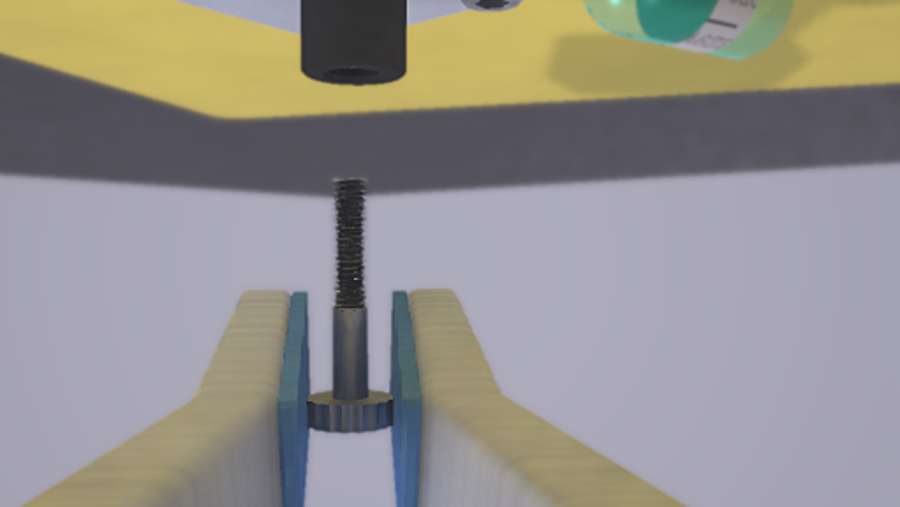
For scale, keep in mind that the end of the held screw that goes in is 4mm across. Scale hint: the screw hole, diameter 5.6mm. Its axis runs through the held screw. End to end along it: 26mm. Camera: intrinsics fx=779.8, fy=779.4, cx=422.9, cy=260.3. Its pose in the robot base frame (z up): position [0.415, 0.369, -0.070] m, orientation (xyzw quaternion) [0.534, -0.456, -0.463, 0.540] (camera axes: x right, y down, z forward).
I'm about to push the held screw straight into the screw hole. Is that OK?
Yes. It's lined up and straight, so slide it straight in.
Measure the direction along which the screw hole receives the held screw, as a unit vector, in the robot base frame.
[0.00, 0.00, -1.00]
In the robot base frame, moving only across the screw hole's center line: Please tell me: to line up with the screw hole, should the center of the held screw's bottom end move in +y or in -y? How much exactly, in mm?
0.4 mm -y
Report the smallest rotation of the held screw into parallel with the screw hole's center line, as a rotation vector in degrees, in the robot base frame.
[0, 0, 0]
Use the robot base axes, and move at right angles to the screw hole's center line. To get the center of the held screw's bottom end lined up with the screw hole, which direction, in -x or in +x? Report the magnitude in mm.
0.1 mm +x
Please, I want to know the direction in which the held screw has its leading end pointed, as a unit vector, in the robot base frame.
[0.00, 0.00, -1.00]
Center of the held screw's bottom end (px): [350, 178]
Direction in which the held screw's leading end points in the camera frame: [0.00, -1.00, -0.01]
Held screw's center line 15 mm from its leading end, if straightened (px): [349, 320]
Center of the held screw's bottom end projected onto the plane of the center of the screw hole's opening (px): [350, 75]
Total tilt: 0°
